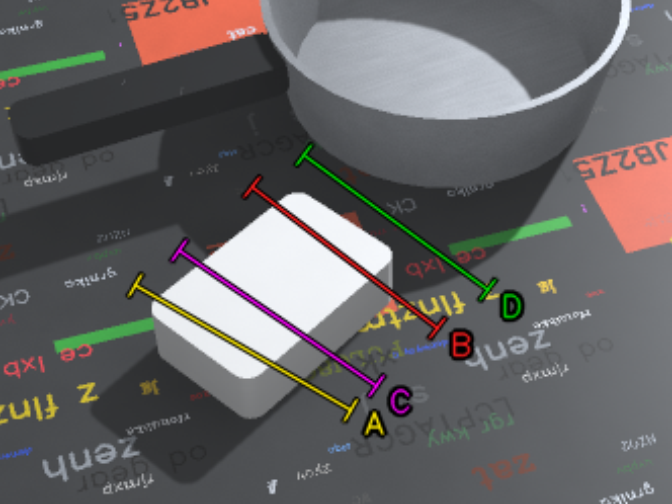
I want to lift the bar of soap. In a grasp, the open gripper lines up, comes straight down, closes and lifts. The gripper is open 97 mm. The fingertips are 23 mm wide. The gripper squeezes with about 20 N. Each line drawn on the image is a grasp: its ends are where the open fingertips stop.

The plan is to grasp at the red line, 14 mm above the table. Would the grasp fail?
No.
